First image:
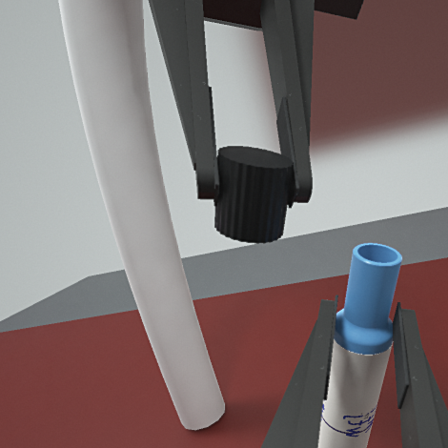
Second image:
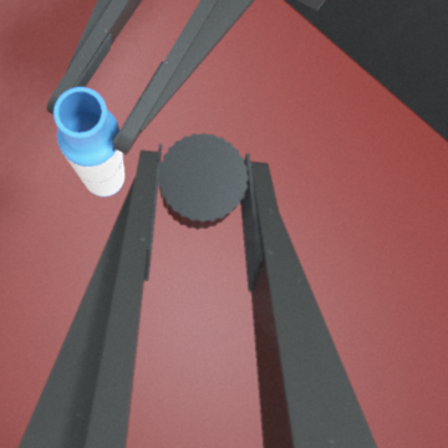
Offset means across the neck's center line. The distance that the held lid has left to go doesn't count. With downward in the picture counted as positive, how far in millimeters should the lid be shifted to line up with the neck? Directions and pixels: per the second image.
-20 mm
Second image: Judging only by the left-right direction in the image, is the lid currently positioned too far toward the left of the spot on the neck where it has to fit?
No
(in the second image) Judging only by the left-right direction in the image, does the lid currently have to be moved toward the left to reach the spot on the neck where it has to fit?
Yes
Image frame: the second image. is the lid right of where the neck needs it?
yes
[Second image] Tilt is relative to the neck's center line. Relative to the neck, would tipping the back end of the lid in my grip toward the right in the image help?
Yes
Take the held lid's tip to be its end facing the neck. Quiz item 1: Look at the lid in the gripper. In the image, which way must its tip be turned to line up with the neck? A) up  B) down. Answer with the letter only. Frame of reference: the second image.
A
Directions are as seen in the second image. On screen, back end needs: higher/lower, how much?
Lower, 2°
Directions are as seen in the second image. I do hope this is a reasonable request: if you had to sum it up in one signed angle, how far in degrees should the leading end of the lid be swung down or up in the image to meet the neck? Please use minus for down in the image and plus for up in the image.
+2°
